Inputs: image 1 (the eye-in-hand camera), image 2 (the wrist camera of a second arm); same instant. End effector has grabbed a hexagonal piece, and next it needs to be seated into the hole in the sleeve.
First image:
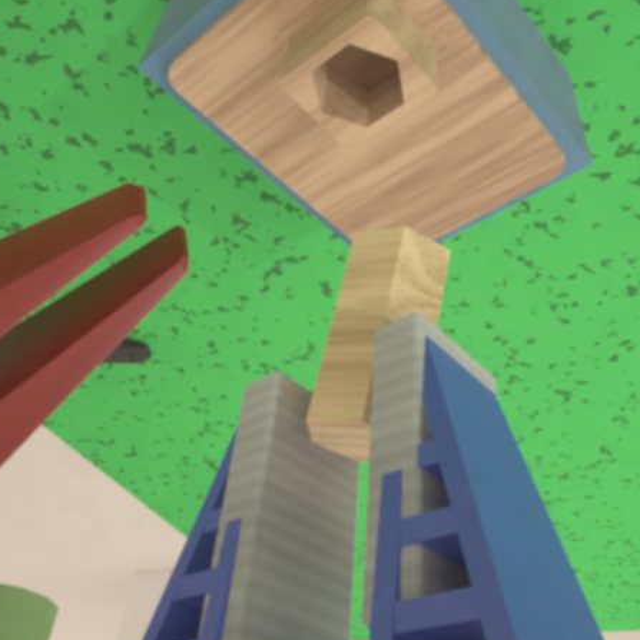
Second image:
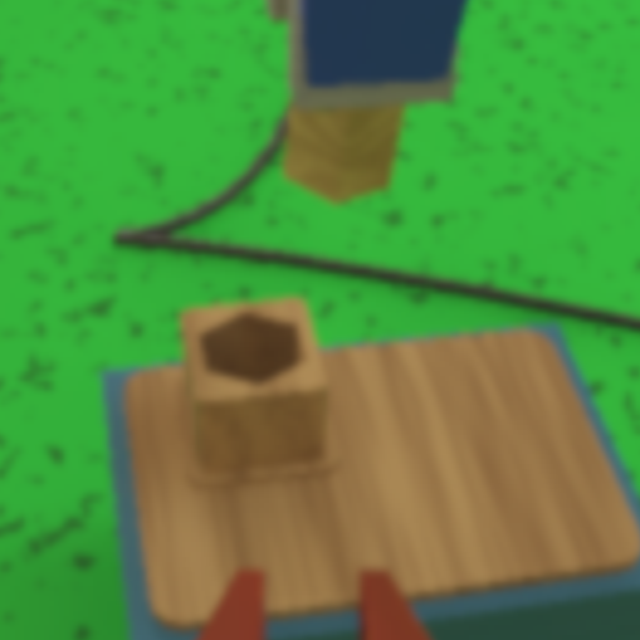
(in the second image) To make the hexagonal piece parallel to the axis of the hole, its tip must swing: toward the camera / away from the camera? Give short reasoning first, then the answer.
Tip at [337, 162]
10 mm back along its center line: [345, 109]
If it were straight, that would be at [338, 98]
The difference has a component of 8.9 px toward the camera
At about 3.8 px/mm, that's 8.9 / 3.8 = 2.3 mm
Its tail end leans asin(2.3 / 10) = 13° that way, so its tip points away from the camera
=> toward
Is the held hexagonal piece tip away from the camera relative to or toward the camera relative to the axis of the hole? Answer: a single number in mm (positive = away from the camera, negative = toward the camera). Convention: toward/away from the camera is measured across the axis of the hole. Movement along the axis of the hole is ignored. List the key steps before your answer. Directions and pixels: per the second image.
The second image: tip at [337, 162], hole at [252, 347]
The first image: tip at [401, 252], hole at [358, 87]
Let g be the gap along the axis, d the offset away from the second image's camera, and s the offset to the right in the second image
s ≈ 11.8 mm
In the second image it looks 24.7 mm out along the axis: 0.77 g + 0.64 d - 0.02 s = 24.7
In the first image it looks 23.9 mm out along the axis: 0.56 g - 0.48 d + 0.68 s = 23.9
Solving: g = 30.4 mm, d = 2.4 mm
=> 2.4
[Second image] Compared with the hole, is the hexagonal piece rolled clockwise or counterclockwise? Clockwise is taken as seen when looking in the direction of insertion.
clockwise
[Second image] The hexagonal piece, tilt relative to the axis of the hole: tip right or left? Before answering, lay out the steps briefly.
Tip at [337, 162]
10 mm back along its center line: [345, 109]
If it were straight, that would be at [338, 98]
The difference has a component of 6.2 px right
At about 7.7 px/mm, that's 6.2 / 7.7 = 0.8 mm
Its tail end leans asin(0.8 / 10) = 5° that way, so its tip points left
=> left
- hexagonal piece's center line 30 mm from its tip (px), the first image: [359, 442]
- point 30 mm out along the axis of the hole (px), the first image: [347, 207]
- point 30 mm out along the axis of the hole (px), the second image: [248, 174]
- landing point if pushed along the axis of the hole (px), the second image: [332, 336]
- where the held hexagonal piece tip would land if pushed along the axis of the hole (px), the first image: [403, 130]
